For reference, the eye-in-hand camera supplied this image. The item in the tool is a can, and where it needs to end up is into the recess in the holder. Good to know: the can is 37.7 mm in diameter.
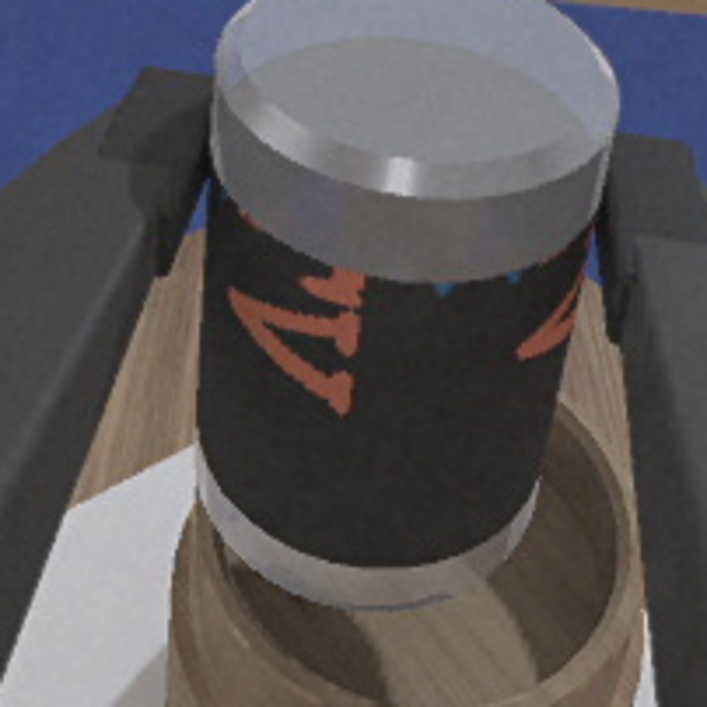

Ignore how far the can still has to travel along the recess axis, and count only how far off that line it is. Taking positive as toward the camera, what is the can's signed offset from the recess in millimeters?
-1.0 mm

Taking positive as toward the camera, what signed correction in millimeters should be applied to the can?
+1.0 mm

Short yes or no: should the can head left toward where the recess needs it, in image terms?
No

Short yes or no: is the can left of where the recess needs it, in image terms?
Yes

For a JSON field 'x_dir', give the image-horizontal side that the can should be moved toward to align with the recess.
right
